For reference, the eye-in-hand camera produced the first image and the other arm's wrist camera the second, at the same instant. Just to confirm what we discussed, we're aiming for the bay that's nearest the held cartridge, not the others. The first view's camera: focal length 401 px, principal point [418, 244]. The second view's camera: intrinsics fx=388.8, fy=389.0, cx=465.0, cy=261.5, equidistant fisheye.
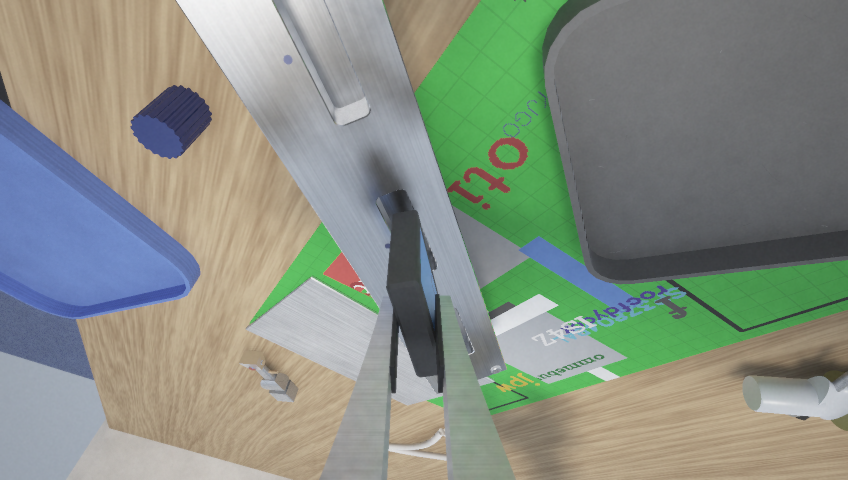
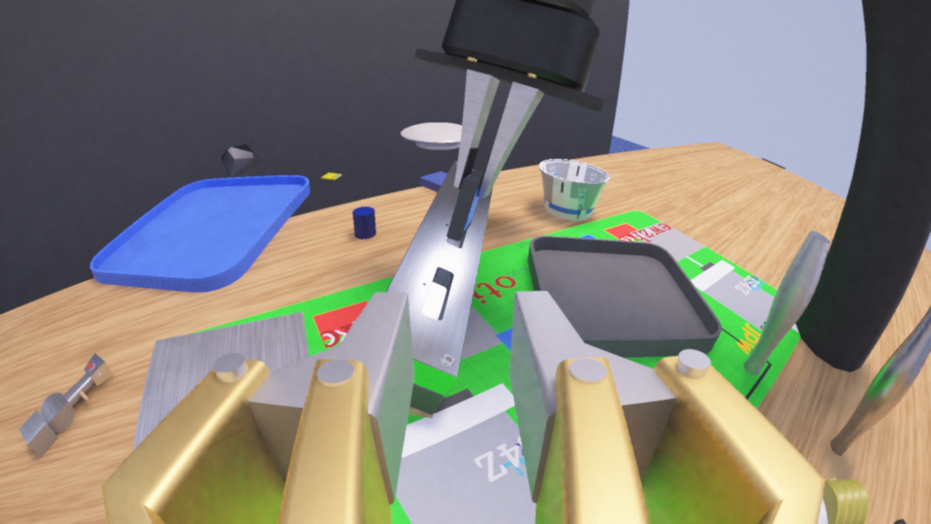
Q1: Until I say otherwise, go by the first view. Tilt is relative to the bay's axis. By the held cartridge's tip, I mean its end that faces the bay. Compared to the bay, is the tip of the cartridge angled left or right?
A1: Right.

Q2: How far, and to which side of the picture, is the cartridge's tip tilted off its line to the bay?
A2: 9.5° to the right

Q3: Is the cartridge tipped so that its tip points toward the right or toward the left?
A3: Its tip points toward the right.

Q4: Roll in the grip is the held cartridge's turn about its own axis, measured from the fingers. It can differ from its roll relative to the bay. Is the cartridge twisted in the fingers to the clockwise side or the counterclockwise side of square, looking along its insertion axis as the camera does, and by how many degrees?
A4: the counterclockwise side, 12.0 degrees

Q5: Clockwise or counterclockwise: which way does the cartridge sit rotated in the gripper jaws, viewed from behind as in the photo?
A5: Counterclockwise

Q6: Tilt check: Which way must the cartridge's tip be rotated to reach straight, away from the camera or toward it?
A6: The tip must be rotated 8.5° toward the camera.

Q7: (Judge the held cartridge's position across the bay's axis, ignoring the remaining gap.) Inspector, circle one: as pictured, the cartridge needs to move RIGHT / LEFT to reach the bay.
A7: Left

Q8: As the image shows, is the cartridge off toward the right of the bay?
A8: Yes

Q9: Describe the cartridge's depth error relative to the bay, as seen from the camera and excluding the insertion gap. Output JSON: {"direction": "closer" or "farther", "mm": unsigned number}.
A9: {"direction": "farther", "mm": 6.4}

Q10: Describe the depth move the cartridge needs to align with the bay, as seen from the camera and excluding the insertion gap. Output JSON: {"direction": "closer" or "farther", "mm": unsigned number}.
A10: {"direction": "closer", "mm": 6.4}

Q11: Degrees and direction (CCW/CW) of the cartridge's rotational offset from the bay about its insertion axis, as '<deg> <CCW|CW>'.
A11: 6.7 CW
